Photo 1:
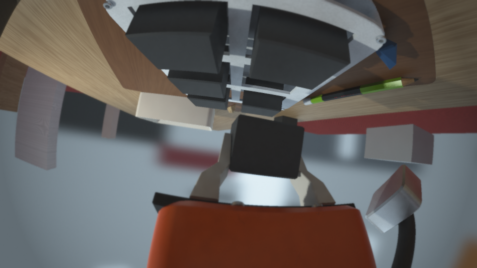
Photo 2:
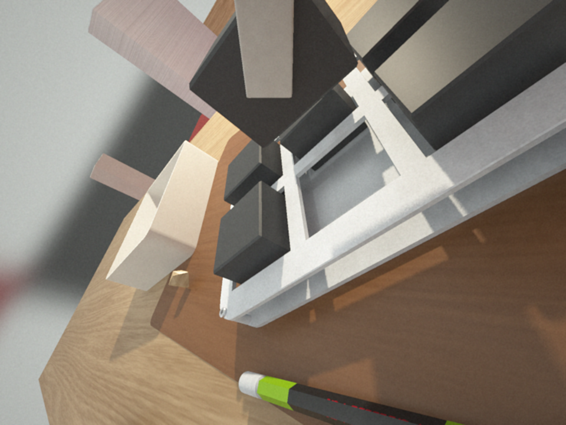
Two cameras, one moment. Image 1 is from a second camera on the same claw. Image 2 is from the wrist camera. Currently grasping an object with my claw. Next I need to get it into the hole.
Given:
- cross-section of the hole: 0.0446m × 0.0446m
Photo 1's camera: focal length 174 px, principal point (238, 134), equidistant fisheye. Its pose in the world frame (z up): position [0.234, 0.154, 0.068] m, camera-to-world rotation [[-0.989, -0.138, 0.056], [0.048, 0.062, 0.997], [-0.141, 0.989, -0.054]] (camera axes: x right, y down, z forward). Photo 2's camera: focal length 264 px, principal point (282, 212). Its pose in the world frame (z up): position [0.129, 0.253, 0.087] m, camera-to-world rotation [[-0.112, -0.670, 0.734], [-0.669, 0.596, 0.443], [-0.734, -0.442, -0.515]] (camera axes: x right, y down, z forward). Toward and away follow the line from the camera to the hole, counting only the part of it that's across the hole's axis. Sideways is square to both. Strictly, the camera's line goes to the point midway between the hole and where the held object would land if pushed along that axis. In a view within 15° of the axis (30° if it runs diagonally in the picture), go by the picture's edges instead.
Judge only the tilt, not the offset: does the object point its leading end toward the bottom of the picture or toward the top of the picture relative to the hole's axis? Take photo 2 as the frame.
down
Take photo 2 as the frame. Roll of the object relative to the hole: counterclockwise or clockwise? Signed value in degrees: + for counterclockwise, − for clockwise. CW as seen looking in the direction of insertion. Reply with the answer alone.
-6
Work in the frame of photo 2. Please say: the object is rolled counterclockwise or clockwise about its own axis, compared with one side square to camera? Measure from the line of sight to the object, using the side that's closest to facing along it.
clockwise
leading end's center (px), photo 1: (264, 124)
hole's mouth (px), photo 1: (271, 81)
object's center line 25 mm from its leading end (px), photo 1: (258, 163)
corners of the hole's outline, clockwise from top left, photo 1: (244, 64), (310, 77), (290, 94), (241, 86)
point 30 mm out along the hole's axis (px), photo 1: (267, 119)
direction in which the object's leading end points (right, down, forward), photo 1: [0.16, -0.98, 0.09]
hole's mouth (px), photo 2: (336, 175)
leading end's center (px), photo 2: (304, 85)
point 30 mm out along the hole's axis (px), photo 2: (286, 134)
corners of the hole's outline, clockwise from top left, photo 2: (295, 175), (364, 114), (400, 175), (305, 240)
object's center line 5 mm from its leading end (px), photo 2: (294, 75)
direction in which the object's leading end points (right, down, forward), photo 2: [0.71, 0.47, 0.52]
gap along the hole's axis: 36 mm
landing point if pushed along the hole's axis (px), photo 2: (364, 145)
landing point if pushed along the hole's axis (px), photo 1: (270, 72)
